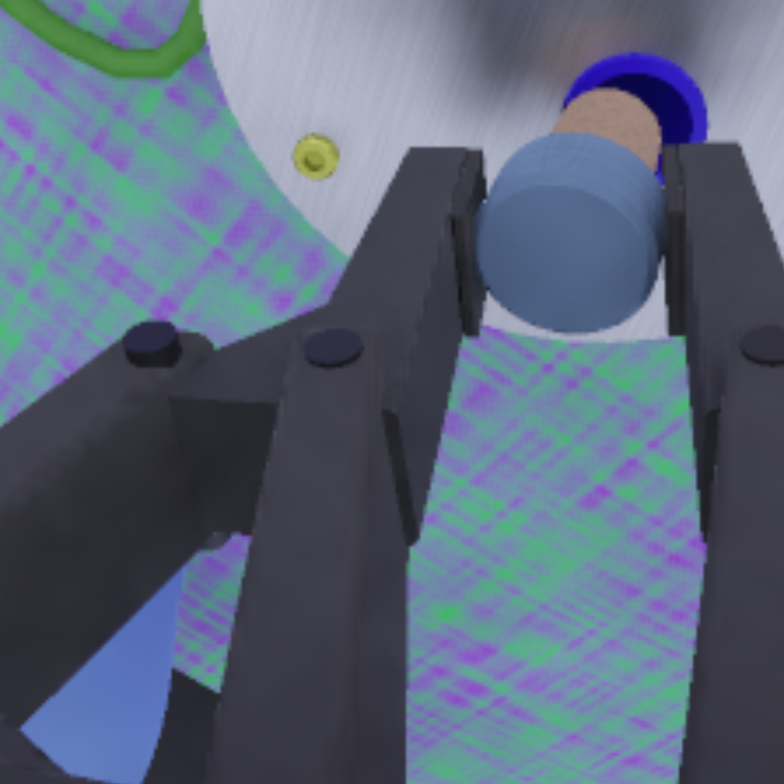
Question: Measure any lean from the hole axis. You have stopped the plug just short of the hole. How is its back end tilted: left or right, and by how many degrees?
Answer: Left, 9°
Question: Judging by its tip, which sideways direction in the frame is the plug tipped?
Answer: Right
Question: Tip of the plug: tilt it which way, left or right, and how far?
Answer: 9° to the left
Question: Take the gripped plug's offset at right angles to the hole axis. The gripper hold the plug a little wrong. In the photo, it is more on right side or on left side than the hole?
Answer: Left side
